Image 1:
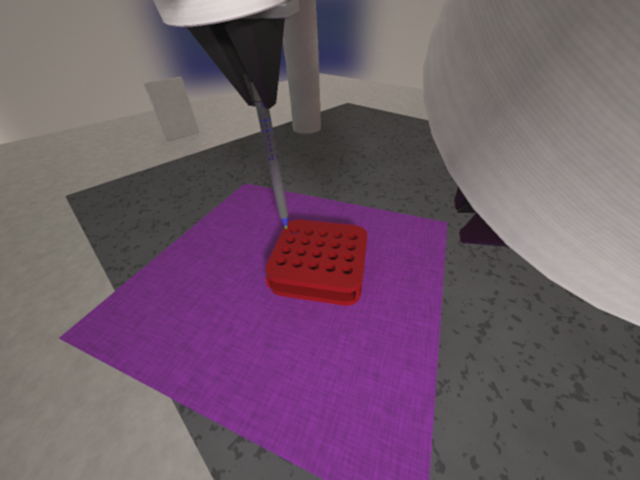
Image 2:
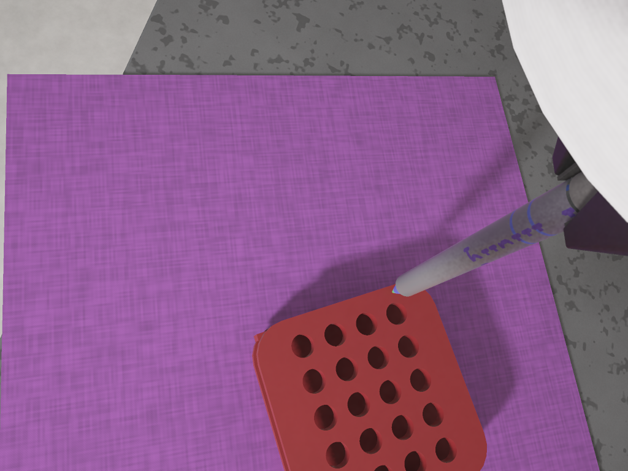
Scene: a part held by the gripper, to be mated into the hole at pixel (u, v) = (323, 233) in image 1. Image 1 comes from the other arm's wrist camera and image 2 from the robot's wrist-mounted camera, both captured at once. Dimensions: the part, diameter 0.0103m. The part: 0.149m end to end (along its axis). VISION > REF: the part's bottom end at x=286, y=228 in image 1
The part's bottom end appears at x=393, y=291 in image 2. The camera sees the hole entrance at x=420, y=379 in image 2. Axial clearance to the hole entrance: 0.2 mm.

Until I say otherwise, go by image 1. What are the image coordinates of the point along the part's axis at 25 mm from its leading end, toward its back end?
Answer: x=282, y=211
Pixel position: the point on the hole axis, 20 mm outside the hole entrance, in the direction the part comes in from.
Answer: x=322, y=219
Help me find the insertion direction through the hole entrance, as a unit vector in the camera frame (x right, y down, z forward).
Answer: [0.03, 0.75, 0.66]
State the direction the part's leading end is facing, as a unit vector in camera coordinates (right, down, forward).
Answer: [0.06, 0.71, 0.70]
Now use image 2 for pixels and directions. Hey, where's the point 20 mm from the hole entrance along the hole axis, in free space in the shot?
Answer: x=440, y=380
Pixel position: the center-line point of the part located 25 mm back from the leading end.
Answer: x=411, y=282
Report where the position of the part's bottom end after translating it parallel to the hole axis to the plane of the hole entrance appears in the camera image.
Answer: x=393, y=291
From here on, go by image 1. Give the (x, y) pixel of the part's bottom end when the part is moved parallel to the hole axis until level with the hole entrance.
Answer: x=286, y=228
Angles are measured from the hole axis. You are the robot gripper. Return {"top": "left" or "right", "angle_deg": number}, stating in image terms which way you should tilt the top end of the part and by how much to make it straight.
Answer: {"top": "right", "angle_deg": 1.9}
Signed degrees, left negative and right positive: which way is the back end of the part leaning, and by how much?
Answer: -1.9°
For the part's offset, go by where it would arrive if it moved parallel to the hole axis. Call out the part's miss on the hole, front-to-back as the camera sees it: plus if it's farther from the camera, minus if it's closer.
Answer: +15 mm
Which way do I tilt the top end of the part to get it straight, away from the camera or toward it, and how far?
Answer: Away from the camera, 3.0 degrees
